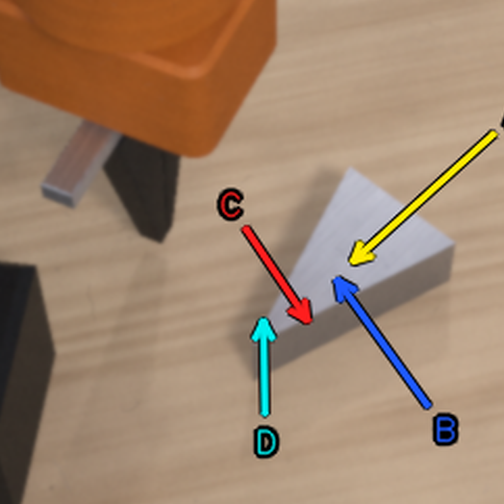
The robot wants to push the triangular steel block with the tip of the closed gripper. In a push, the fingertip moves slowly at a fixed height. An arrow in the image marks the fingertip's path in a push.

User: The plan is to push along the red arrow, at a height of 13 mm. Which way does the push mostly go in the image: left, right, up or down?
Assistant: down

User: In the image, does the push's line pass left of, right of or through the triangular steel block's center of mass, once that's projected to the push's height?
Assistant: Left of it

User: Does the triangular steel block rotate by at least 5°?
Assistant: Yes
